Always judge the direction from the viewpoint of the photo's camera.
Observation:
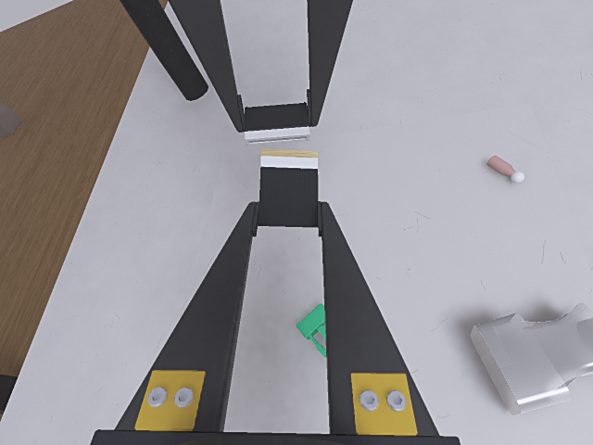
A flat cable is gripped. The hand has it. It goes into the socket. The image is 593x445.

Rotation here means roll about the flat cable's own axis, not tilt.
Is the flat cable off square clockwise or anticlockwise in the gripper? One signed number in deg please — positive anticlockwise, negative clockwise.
-6
